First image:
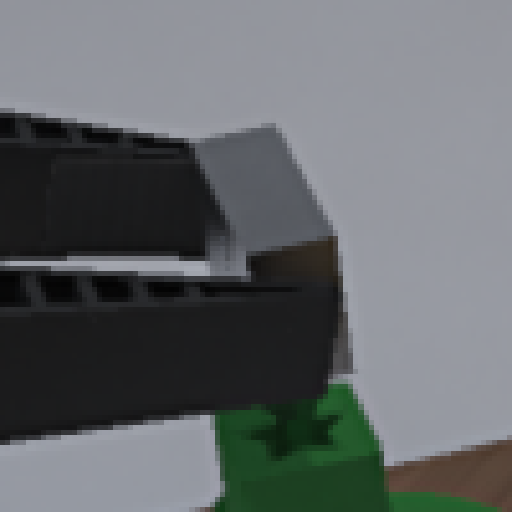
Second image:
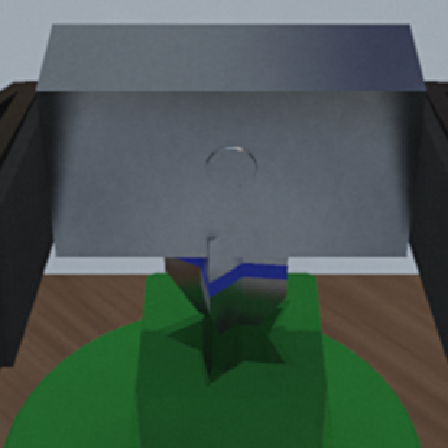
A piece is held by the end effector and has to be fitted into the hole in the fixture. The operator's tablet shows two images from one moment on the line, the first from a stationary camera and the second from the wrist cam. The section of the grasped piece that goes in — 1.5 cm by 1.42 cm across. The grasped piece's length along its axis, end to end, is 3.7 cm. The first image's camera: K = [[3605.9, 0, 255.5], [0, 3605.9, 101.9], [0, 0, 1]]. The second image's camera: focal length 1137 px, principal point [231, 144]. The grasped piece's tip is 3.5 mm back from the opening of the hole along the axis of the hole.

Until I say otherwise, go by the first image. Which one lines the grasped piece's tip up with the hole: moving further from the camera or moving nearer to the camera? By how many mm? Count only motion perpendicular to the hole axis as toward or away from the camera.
0.0 mm
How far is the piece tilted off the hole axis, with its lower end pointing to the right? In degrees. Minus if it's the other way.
0
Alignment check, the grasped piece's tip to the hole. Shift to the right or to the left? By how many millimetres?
0.0 mm
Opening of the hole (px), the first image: [295, 430]
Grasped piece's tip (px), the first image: [292, 409]
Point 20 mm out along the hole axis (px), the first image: [278, 311]
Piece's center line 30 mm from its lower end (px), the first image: [266, 229]
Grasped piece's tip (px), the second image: [231, 311]
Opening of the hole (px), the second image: [231, 331]
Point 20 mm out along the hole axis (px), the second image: [231, 207]
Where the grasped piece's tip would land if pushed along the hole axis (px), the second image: [231, 331]
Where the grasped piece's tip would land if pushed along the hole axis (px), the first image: [295, 430]
